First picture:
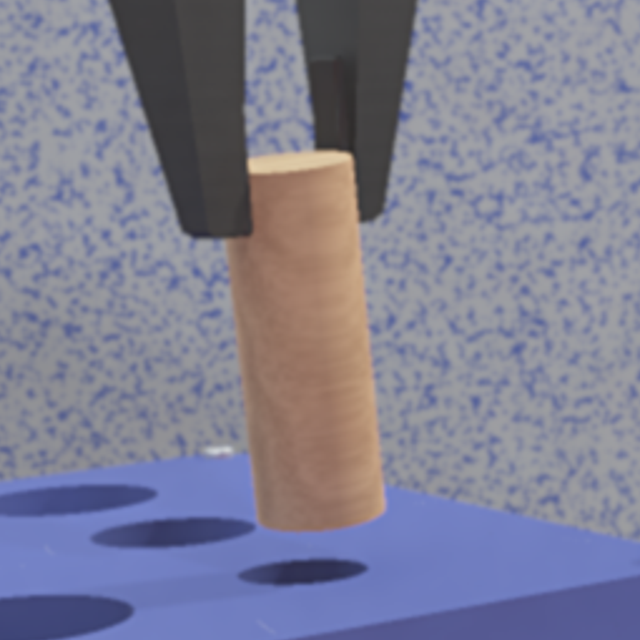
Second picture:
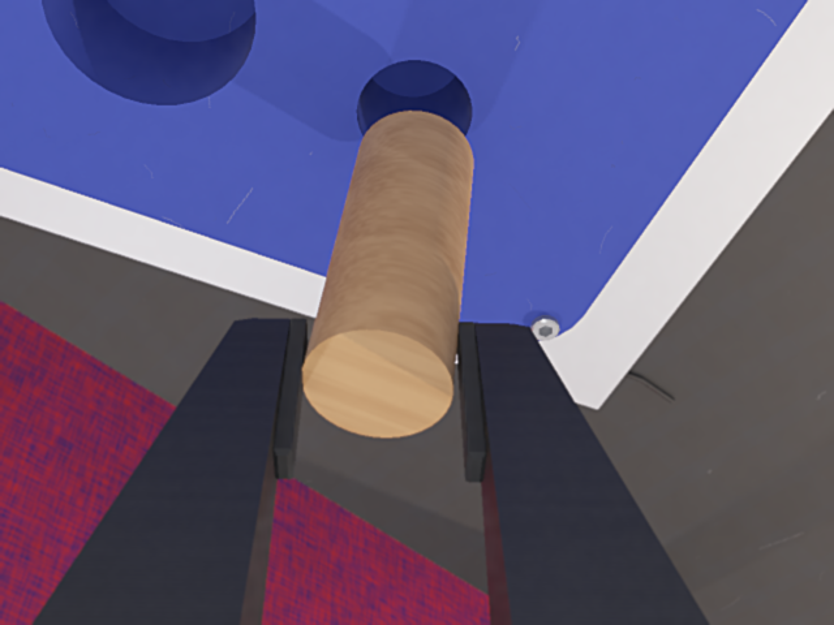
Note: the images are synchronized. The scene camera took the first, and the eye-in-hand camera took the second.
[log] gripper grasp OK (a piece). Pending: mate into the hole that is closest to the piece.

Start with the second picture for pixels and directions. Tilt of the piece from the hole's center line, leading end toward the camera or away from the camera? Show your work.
If it were straight, the piece would be seen about 31° from end-on
It's seen about 33° from end-on
Its tail end leans 33 - 31 = 2° away from the camera, so its leading end points toward the camera
So: Toward

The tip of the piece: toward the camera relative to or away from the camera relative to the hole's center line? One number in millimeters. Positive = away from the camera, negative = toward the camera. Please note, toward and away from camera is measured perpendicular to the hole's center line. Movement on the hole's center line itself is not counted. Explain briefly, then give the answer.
The second picture: leading end at (415, 162), hole at (414, 113)
The first picture: leading end at (321, 513), hole at (303, 571)
Let g be the gap along the axis, d the offset away from the second picture's camera, and s the offset to the right in the second picture
s ≈ 0.0 mm
In the second picture it looks 7.2 mm out along the axis: 0.47 g + 0.88 d = 7.2
In the first picture it looks 7.7 mm out along the axis: 0.98 g - 0.12 d + 0.15 s = 7.7
Solving: g = 8.3 mm, d = 3.7 mm
So: +3.7

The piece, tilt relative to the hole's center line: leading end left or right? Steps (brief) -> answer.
Leading end at (415, 162)
30 mm back along its center line: (393, 289)
If it were straight, that would be at (418, 283)
The difference has a component of 25.0 px left
At about 7.82 px/mm, that's 25.0 / 7.82 = 3.2 mm
Its tail end leans asin(3.2 / 30) = 6° that way, so its leading end points right
So: Right
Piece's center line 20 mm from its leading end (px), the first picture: (306, 369)
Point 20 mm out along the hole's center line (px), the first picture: (293, 427)
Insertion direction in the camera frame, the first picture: [0.05, 0.98, 0.20]
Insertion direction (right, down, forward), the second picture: [-0.01, -0.63, 0.78]
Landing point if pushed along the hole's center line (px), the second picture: (415, 135)
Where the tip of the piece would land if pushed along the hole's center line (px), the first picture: (325, 573)
